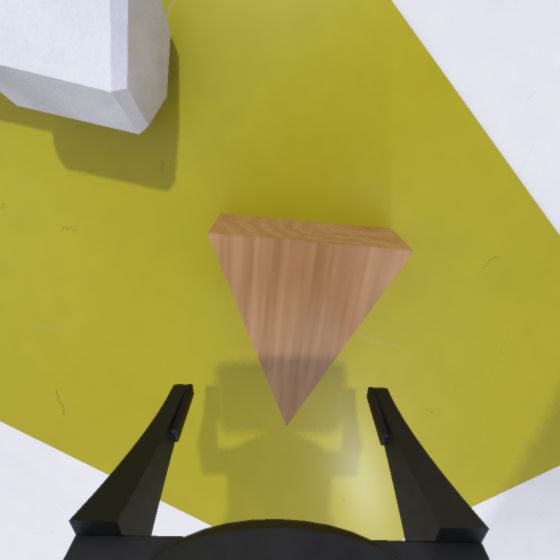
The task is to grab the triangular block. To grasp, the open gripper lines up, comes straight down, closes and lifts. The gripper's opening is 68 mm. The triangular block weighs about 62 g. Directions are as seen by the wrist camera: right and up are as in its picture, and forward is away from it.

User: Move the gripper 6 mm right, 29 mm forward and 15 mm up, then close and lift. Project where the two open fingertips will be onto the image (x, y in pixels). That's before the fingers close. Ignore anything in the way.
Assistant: (222, 337) and (363, 339)

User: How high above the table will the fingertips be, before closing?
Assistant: 13 mm

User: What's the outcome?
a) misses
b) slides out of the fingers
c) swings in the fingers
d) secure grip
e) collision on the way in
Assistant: d
